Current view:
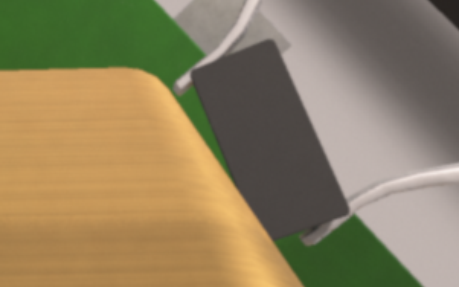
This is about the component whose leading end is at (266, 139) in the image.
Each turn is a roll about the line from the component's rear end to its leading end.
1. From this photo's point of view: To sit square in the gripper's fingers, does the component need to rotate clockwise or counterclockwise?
counterclockwise
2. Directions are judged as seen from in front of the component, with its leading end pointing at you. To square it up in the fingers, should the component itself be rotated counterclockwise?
yes
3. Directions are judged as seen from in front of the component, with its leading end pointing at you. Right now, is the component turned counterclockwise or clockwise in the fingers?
clockwise
